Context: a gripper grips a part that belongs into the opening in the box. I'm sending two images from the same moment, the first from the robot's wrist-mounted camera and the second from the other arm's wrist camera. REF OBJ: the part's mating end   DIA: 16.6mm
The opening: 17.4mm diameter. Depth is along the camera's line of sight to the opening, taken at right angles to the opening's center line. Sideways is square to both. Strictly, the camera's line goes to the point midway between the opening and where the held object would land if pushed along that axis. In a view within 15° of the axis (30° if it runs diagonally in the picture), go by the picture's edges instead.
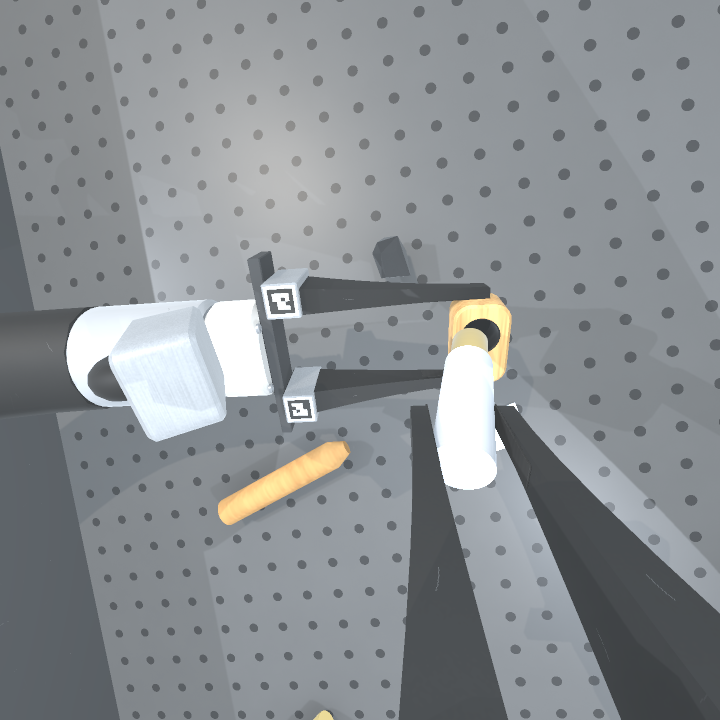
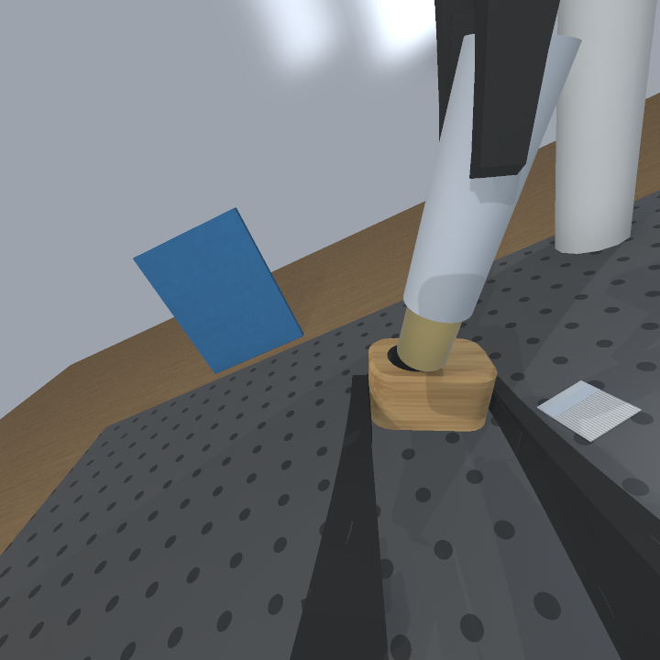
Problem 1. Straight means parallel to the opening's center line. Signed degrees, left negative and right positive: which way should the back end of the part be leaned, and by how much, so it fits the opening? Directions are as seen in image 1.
+11°
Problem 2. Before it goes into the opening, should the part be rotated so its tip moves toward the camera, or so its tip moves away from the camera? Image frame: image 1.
It should be rotated so its tip moves away from the camera.
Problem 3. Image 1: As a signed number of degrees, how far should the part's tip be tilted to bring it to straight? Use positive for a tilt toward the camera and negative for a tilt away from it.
-2°
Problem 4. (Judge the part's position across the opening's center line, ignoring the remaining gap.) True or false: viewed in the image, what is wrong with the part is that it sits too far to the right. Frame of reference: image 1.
False
